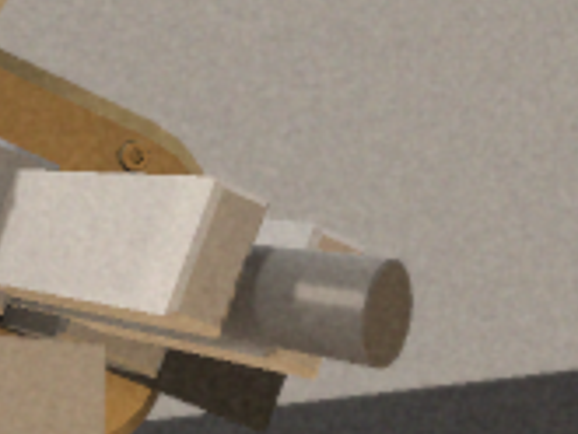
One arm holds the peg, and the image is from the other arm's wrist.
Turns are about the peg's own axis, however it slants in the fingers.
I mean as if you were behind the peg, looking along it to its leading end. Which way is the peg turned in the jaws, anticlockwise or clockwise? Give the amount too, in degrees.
16.2° clockwise

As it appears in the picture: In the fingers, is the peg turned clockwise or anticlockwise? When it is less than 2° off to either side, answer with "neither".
Anticlockwise

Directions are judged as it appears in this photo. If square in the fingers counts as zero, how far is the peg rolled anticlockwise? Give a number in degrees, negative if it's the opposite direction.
16.2
